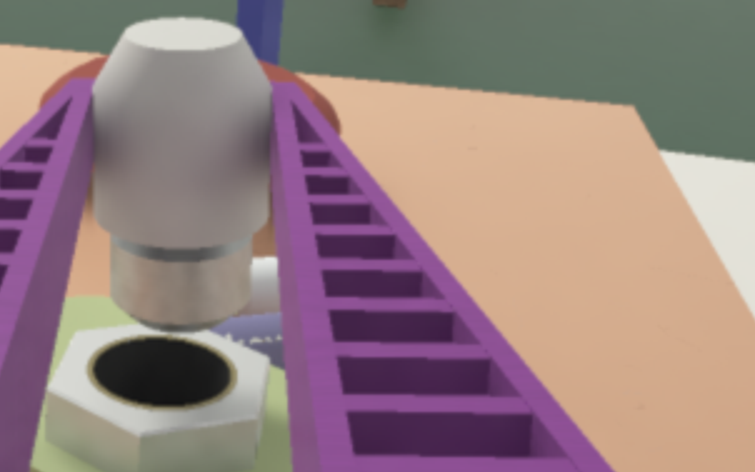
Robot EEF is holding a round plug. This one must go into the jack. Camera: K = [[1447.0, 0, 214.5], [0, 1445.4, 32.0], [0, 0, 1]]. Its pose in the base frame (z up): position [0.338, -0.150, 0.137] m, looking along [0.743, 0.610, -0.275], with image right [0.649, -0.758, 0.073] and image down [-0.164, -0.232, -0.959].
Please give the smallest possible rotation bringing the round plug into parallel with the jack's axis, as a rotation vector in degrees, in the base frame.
[3, 2, 0]

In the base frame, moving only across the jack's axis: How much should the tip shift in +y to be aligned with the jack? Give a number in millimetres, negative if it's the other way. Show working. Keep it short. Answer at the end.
Move right ≈ -1.8 mm, along [0.65, -0.76, 0.00]
Move away from the camera ≈ 2.6 mm, along [0.76, 0.65, 0.00]
y: -1.8 × -0.76 + 2.6 × 0.65 = 3.1 mm
Final answer: 3.1

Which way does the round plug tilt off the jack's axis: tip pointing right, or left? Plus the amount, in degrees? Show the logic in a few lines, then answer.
Tip at [180, 310]
30 mm back along its center line: [182, 94]
If it were straight, that would be at [196, 95]
The difference has a component of 13.6 px left
At about 7.92 px/mm, that's 13.6 / 7.92 = 1.7 mm
Its upper end leans asin(1.7 / 30) = 3° that way, so its tip points right
Final answer: right, 3°

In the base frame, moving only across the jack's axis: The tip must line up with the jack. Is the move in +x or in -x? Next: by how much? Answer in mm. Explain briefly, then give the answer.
Move right ≈ -1.8 mm, along [0.65, -0.76, 0.00]
Move away from the camera ≈ 2.6 mm, along [0.76, 0.65, 0.00]
x: -1.8 × 0.65 + 2.6 × 0.76 = 0.8 mm
Final answer: +x, 0.8 mm

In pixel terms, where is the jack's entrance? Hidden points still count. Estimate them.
[162, 371]

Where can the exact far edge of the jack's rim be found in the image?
[165, 337]

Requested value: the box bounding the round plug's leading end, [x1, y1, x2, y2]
[131, 288, 229, 333]

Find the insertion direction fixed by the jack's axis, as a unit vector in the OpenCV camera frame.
[-0.07, 0.96, 0.28]

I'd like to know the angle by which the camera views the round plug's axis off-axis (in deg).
63°

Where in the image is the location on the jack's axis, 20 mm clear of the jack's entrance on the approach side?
[171, 235]

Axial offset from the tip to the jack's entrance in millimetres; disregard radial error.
10.6 mm

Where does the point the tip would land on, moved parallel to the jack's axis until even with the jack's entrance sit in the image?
[175, 381]

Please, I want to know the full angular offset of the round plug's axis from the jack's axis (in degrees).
3°
